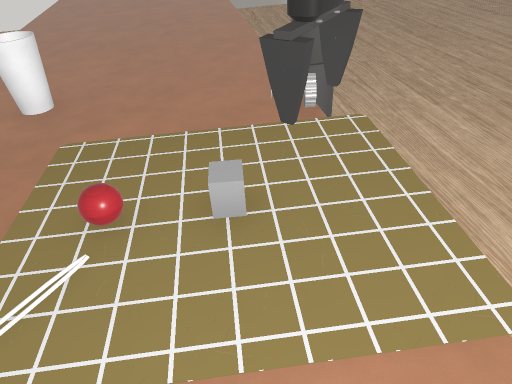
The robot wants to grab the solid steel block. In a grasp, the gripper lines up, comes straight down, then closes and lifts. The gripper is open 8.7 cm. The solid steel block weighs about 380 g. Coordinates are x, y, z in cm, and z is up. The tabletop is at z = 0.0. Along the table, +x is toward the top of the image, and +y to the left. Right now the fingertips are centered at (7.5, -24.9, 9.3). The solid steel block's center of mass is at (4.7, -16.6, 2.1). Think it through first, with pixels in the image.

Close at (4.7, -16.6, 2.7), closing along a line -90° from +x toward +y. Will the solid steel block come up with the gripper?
Open fingertips: (182, 185) and (273, 181)
Their height above the table: 2.7 cm
Way in: clear.
The fingers overlap it by 1.4 cm from their tips.
Width at the pads: 3.2 cm
Once gripped, the pads press on it head-on.
Weight: about 380 g
Center of mass: (227, 188), 0.1 cm horizontally from the middle of where it's gripped
The pads can hold that.
Answer: Yes.
